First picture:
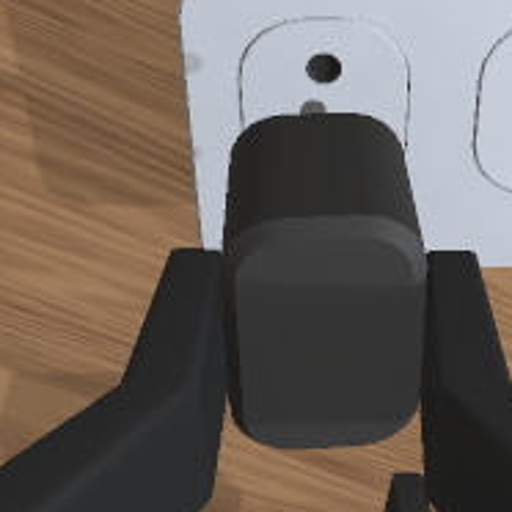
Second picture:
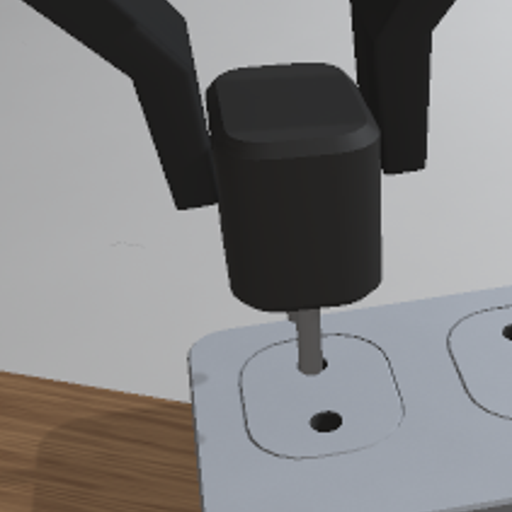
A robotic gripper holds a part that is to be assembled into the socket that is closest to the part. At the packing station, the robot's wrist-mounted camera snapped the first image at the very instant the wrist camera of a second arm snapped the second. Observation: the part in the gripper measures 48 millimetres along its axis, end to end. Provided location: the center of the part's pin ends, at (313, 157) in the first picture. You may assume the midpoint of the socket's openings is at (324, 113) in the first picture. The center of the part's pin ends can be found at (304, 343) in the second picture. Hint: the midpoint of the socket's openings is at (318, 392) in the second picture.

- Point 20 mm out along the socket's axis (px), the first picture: (323, 176)
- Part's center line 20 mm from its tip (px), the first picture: (318, 224)
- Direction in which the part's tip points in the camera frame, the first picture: [-0.09, -0.47, 0.88]
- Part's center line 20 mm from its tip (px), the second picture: (298, 250)
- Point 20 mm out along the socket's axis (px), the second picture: (309, 309)
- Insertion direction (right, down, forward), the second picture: [0.06, 0.76, 0.65]
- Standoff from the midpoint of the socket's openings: 13.0 mm
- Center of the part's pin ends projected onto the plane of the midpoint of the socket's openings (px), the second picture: (311, 396)
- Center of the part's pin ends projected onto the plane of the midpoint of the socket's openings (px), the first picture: (315, 117)

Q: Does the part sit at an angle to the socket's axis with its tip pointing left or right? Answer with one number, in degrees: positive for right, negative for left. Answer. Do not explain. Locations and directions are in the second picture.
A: -2

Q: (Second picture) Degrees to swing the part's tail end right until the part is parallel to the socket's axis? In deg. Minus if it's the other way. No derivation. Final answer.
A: -2

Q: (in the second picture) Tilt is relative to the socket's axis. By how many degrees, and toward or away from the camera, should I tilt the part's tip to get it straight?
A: 3 degrees, away from the camera.

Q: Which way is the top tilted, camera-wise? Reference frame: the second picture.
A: Away from the camera.

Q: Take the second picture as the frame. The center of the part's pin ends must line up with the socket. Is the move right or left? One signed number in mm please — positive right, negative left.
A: 1.7

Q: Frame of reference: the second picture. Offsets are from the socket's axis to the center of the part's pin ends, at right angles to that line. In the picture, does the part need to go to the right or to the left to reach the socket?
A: It needs to go to the right.

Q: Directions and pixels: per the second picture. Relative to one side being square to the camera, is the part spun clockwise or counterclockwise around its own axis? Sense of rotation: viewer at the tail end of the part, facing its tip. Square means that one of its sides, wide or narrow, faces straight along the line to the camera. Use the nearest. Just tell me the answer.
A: Counterclockwise

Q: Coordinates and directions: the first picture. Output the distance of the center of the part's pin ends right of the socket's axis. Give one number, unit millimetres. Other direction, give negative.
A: -1.7

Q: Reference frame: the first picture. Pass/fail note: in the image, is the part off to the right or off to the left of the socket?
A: Off to the left
